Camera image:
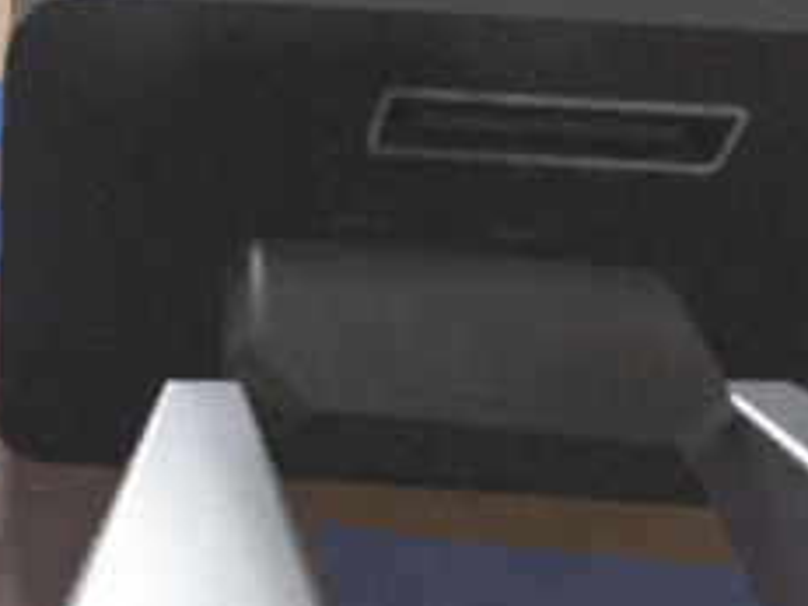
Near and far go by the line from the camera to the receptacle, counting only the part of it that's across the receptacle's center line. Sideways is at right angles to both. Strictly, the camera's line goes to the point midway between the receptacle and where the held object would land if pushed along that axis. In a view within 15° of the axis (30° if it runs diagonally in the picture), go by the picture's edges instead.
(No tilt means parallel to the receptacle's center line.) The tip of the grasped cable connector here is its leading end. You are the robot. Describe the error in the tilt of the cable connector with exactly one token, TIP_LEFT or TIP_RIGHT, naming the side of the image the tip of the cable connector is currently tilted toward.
TIP_RIGHT
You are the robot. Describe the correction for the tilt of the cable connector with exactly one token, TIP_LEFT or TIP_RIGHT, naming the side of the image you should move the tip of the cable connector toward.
TIP_LEFT
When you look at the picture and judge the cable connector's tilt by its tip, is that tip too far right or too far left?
The tip is too far right.
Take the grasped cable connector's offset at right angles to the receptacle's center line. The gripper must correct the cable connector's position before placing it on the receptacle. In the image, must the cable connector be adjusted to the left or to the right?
To the right
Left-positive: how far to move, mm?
-12.2 mm
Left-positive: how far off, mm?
12.2 mm
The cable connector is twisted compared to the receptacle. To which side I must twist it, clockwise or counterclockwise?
Clockwise
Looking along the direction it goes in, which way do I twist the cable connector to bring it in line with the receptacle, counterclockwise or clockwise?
Twist it 2° clockwise.
